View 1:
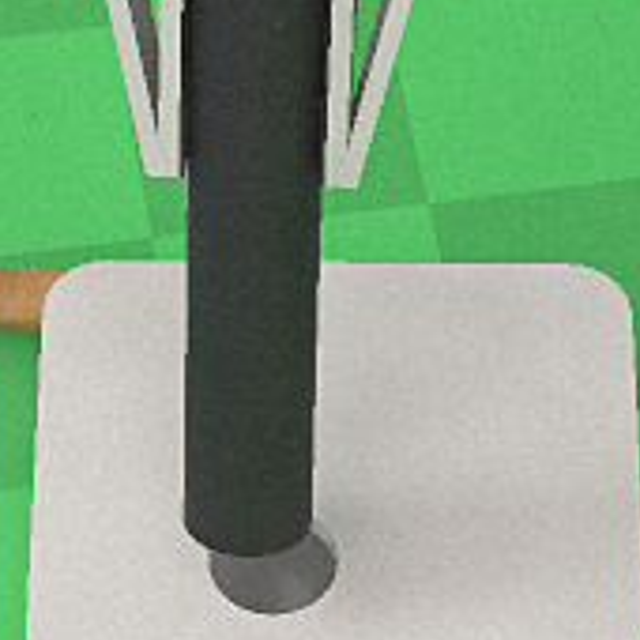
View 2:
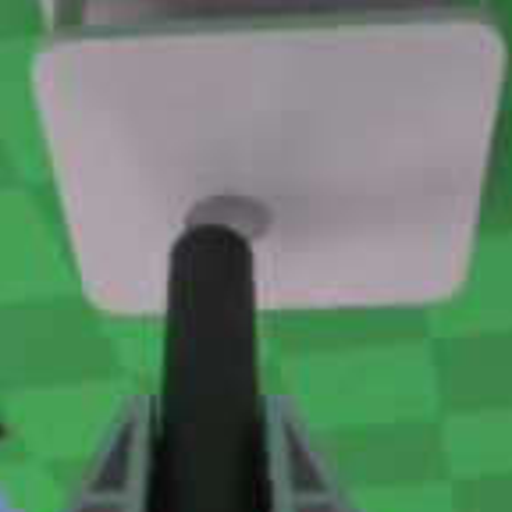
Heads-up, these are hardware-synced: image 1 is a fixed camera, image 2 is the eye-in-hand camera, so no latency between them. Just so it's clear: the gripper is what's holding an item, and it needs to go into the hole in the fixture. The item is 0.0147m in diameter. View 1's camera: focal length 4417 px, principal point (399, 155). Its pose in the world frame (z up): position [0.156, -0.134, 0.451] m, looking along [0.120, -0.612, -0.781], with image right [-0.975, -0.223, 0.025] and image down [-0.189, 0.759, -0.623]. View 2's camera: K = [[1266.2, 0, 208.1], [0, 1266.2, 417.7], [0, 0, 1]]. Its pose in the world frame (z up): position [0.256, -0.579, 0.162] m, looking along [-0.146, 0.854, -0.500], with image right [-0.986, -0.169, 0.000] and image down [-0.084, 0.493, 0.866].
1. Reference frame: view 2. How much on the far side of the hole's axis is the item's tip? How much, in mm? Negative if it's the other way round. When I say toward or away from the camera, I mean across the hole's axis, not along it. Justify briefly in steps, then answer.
View 2: leading end at (211, 261), hole at (228, 222)
View 1: leading end at (247, 519), hole at (273, 560)
Let g be the gap along the axis, d the offset away from view 2's camera, and s the offset to the right in view 2
s ≈ -3.0 mm
In view 2 it looks 6.6 mm out along the axis: 0.78 g + 0.63 d + 0.01 s = 6.6
In view 1 it looks 4.6 mm out along the axis: 0.55 g - 0.83 d - 0.05 s = 4.6
Solving: g = 8.4 mm, d = 0.2 mm
Answer: 0.2
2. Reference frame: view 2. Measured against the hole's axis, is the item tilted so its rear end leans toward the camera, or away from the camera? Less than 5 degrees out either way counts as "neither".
toward
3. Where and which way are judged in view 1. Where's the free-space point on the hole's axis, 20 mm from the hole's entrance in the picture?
(273, 461)
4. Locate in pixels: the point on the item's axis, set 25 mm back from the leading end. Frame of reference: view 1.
(251, 334)
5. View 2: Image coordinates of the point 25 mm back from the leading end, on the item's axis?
(210, 345)
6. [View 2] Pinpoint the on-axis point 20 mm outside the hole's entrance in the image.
(229, 316)
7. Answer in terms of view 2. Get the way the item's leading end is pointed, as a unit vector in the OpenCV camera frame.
[0.01, -0.62, 0.78]
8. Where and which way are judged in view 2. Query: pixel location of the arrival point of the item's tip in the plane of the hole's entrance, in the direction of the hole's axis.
(211, 223)
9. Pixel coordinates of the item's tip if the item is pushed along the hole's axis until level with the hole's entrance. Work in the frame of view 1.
(247, 560)
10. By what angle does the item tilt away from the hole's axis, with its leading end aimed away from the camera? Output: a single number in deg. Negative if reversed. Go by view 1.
-21
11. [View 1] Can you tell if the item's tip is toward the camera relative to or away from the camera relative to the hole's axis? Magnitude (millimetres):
0.0 mm
